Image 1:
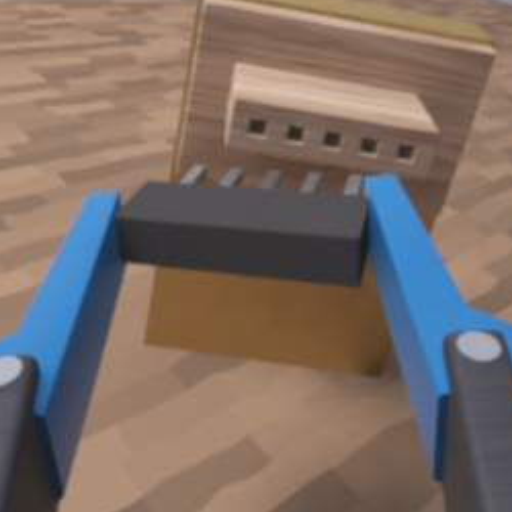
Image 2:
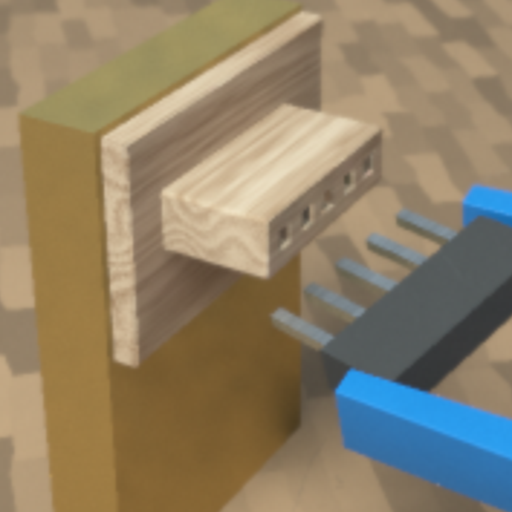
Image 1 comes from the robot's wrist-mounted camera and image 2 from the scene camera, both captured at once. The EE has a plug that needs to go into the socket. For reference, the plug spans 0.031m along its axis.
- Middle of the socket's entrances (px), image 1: [332, 141]
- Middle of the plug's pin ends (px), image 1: [276, 175]
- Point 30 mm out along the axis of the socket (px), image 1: [353, 216]
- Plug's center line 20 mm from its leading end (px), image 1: [249, 221]
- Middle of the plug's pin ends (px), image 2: [340, 265]
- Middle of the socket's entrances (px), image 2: [328, 199]
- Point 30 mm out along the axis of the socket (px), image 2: [479, 239]
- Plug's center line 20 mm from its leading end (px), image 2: [425, 307]
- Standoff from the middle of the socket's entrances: 8.6 mm
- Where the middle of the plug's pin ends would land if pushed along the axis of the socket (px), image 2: [298, 253]
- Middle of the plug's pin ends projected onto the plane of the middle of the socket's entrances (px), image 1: [274, 156]
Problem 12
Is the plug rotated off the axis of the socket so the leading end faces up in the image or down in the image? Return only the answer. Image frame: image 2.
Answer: Up
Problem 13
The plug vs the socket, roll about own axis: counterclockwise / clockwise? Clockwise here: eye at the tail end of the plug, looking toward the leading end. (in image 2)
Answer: Counterclockwise
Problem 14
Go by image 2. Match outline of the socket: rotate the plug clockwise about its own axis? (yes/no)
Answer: Yes
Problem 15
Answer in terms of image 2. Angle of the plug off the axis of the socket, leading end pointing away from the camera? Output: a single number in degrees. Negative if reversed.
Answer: 14
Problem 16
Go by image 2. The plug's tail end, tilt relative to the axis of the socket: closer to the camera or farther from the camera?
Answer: Closer
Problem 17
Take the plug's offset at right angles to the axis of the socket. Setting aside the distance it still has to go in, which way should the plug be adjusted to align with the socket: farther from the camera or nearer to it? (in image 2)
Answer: Farther
